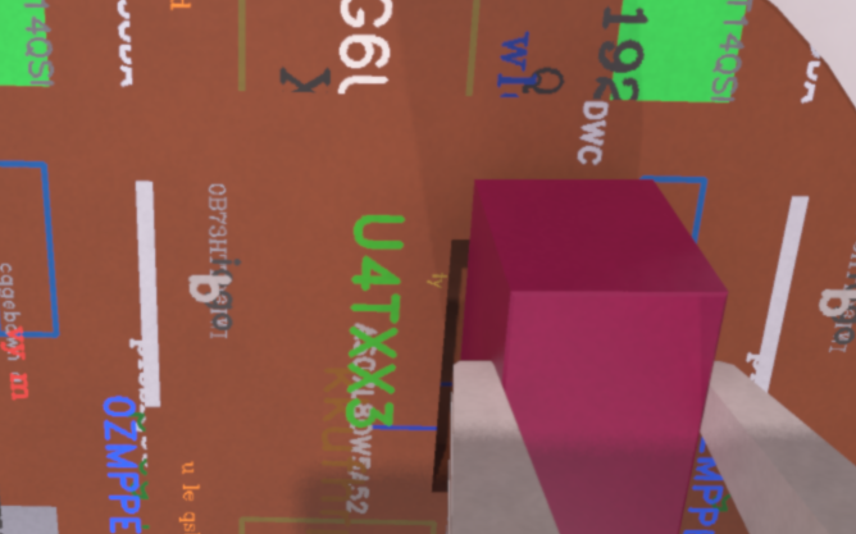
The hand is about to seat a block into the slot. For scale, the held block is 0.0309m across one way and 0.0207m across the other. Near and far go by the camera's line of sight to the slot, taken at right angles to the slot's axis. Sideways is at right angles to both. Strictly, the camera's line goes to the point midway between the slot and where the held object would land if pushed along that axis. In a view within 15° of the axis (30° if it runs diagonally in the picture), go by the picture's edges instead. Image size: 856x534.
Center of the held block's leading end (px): (549, 296)
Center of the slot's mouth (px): (541, 374)
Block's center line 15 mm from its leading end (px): (572, 357)
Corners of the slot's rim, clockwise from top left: (451, 239), (662, 243), (621, 496), (431, 492)
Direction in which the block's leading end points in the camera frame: [0.00, -0.51, 0.86]
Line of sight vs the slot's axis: 28°
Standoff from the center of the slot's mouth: 1.6 mm
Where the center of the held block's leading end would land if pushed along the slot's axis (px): (546, 291)
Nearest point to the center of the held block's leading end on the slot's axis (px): (543, 379)
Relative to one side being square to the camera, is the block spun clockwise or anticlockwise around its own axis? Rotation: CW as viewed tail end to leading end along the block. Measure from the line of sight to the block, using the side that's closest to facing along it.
Clockwise
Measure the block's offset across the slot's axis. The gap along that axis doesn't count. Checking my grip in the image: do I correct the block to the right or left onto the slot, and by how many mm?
Left, 4.8 mm
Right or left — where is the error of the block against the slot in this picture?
Right
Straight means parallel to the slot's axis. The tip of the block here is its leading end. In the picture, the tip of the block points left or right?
right
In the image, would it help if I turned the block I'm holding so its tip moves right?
No
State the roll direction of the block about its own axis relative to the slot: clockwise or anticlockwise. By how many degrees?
1° anticlockwise
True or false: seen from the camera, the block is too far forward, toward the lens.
True
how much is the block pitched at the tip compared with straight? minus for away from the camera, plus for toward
+5°
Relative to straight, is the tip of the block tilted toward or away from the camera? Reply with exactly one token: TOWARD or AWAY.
TOWARD
